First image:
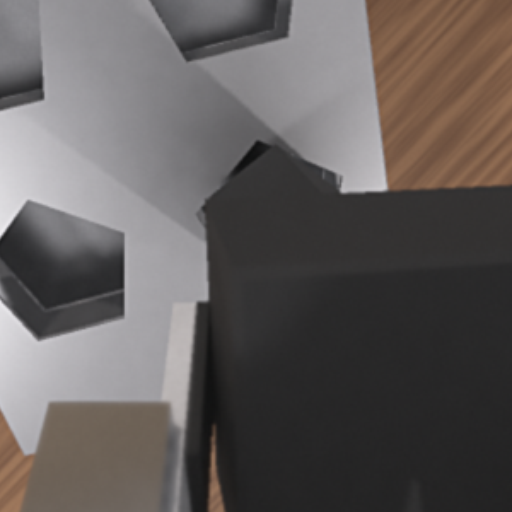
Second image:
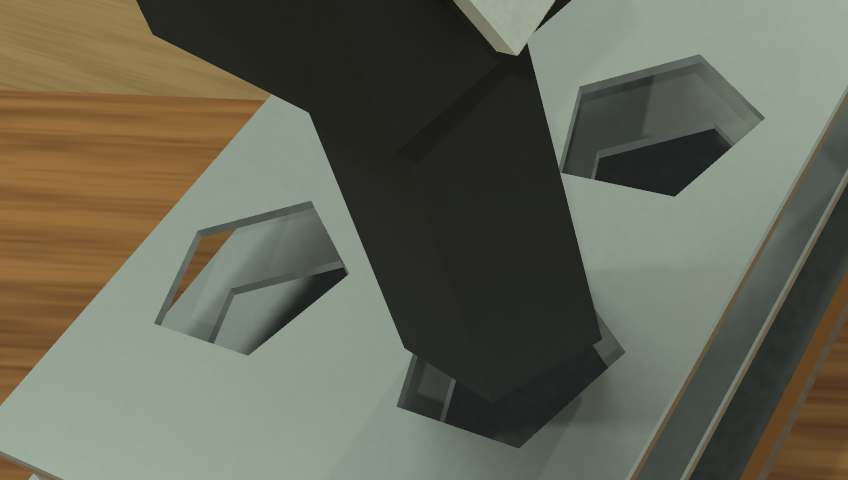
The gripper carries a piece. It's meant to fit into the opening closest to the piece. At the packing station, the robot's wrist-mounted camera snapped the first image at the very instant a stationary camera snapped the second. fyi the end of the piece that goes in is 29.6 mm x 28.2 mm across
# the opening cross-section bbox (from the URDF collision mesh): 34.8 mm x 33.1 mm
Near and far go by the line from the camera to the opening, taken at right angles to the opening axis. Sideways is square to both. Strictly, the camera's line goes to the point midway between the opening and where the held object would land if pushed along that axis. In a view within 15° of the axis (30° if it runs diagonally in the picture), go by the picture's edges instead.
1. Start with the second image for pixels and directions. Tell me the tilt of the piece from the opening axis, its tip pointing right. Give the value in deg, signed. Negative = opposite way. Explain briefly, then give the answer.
Tip at (504, 318)
50 mm back along its center line: (420, 56)
If it were straight, that would be at (406, 60)
The difference has a component of 14.9 px right
At about 8.08 px/mm, that's 14.9 / 8.08 = 1.8 mm
Its back end leans asin(1.8 / 50) = 2° that way, so its tip points left
Answer: -2

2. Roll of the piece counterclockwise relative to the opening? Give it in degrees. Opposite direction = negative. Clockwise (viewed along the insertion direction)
-13

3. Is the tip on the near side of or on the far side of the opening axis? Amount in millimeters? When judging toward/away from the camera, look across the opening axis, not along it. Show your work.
The second image: tip at (504, 318), opening at (505, 350)
The first image: tip at (275, 215), opening at (274, 218)
Let g be the gap along the axis, d the offset away from the second image's camera, and s the offset to the right in the second image
s ≈ 1.6 mm
In the second image it looks 4.4 mm out along the axis: 0.67 g + 0.74 d = 4.4
In the first image it looks -0.5 mm out along the axis: 0.36 g - 0.79 d - 0.49 s = -0.5
Solving: g = 4.6 mm, d = 1.8 mm
Answer: 1.8 mm to the far side
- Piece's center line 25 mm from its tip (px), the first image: (300, 253)
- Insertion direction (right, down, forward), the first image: [-0.17, -0.52, 0.84]
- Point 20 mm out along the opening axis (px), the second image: (470, 261)
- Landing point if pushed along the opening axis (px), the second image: (512, 339)
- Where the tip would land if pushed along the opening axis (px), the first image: (271, 208)

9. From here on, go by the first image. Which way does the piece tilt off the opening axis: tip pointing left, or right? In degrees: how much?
2° left

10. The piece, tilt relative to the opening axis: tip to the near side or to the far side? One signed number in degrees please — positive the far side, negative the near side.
1

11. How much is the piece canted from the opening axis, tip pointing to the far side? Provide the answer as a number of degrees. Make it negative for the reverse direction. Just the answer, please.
1
